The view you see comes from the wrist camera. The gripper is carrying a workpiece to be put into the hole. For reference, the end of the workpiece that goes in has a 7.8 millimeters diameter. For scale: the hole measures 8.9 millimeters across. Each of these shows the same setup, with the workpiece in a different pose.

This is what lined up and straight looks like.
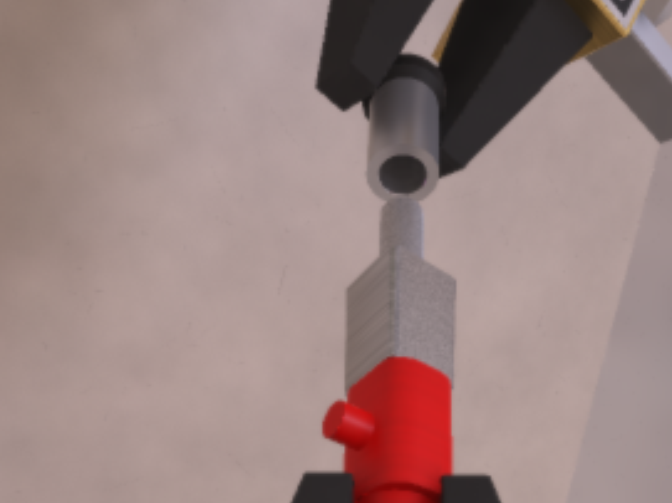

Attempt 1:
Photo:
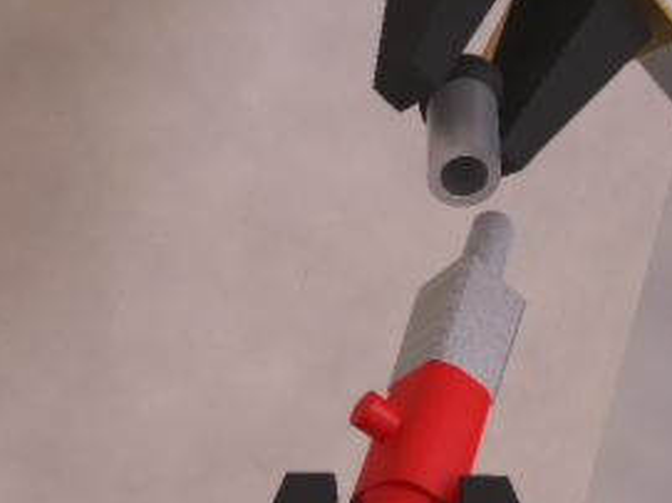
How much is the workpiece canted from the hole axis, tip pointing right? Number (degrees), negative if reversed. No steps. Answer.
14.4
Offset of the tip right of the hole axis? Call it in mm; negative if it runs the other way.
5.0
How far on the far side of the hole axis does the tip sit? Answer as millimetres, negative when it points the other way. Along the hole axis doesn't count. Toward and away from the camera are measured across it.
3.0
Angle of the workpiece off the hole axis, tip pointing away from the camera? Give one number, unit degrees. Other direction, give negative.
3.2

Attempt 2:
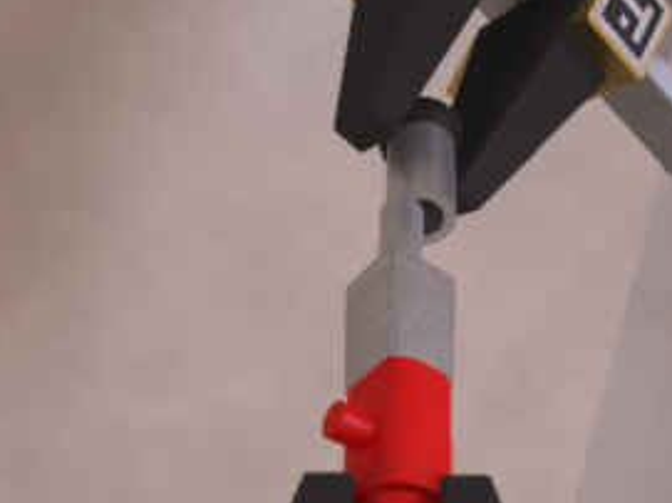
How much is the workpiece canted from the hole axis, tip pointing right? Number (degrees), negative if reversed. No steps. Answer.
-0.1
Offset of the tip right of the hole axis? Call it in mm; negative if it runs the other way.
-3.5
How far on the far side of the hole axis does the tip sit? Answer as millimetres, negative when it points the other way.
-5.3
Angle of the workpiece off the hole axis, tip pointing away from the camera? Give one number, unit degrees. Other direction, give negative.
-0.2

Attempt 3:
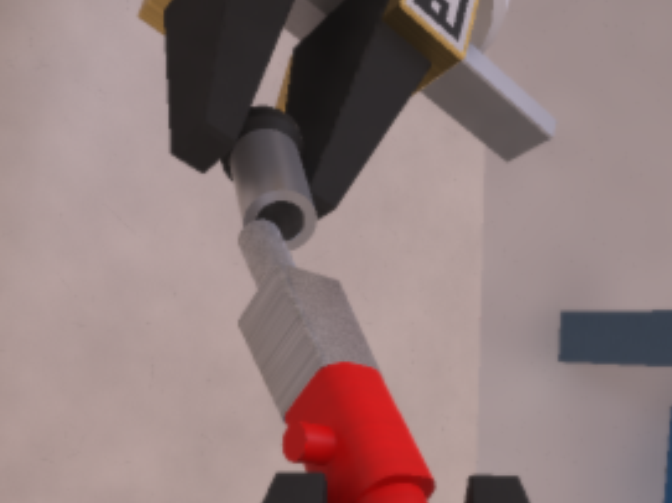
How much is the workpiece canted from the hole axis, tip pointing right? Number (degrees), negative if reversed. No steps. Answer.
-8.3
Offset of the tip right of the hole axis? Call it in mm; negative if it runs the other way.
-4.5
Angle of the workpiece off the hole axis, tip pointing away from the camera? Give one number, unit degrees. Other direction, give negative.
-3.5

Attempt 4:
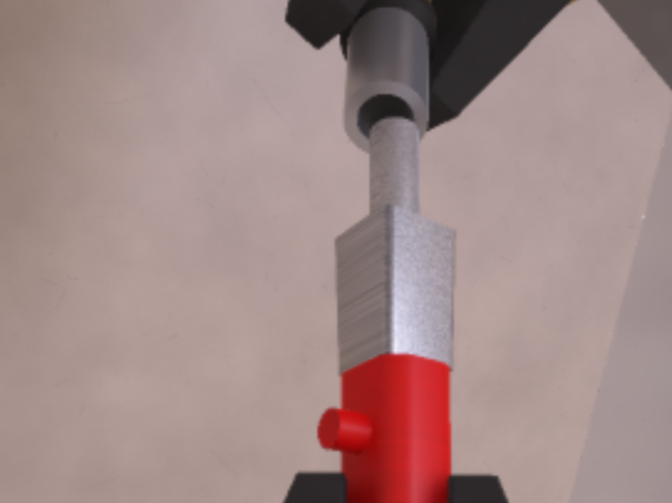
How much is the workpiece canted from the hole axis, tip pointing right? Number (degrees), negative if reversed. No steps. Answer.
-1.7
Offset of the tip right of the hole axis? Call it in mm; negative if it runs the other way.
1.5
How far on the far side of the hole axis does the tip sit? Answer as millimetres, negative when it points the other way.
1.0
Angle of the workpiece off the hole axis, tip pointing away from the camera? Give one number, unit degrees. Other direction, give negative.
-19.3

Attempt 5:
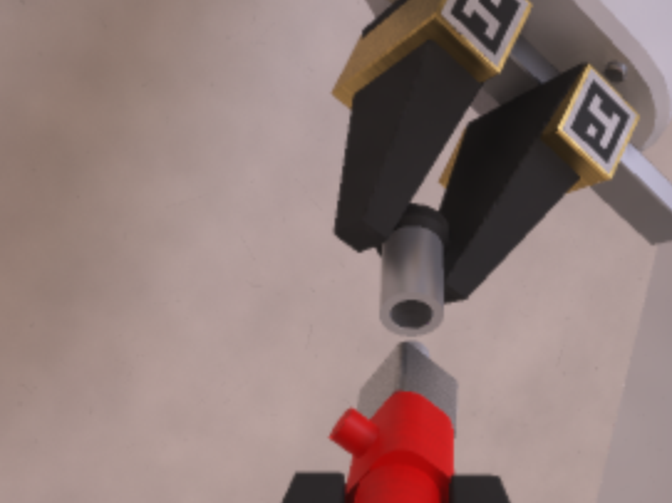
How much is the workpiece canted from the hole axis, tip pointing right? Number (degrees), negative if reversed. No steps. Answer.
1.6
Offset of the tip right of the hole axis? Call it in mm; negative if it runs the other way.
0.0
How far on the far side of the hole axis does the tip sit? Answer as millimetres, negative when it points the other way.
2.0
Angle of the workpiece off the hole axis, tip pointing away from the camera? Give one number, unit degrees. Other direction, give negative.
31.2

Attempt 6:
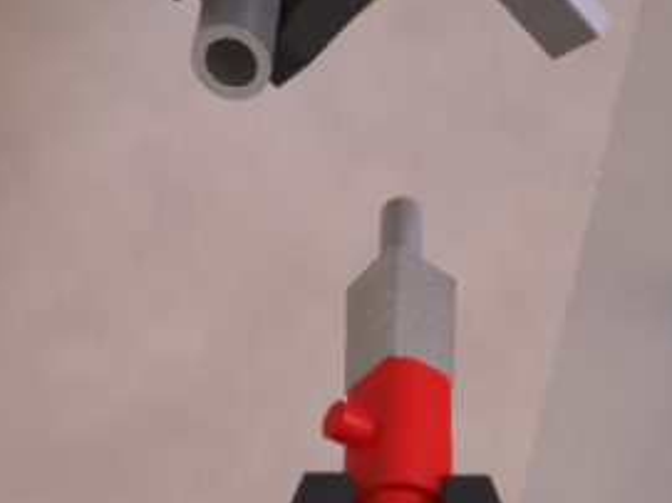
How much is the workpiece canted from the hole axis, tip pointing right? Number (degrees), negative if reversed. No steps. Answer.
0.0
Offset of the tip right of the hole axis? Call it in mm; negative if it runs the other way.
31.9
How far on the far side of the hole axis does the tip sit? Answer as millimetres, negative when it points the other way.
14.2
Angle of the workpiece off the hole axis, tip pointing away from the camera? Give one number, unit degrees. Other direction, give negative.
0.0
